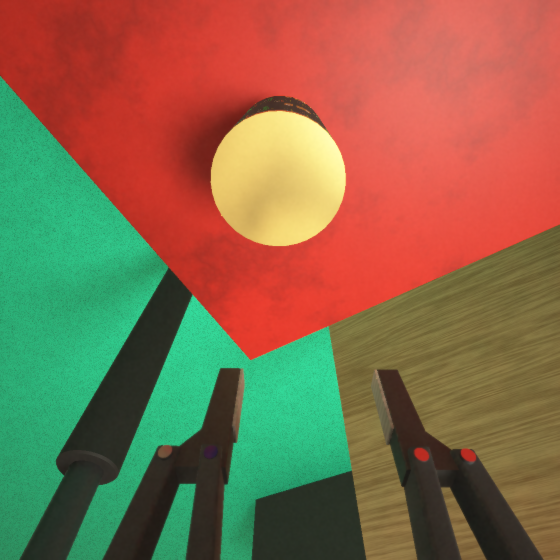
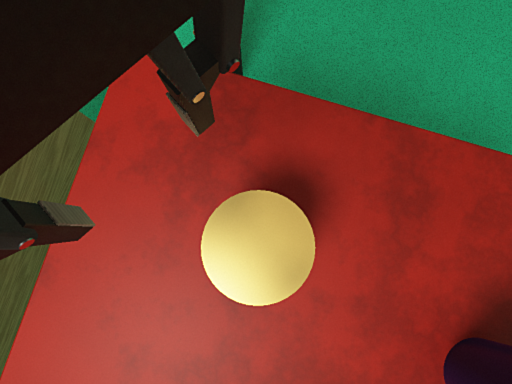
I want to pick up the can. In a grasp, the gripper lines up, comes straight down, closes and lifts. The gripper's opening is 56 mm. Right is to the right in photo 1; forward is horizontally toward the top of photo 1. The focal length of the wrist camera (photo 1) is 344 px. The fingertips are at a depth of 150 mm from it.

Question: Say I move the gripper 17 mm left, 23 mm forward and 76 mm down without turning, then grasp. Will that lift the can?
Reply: No.
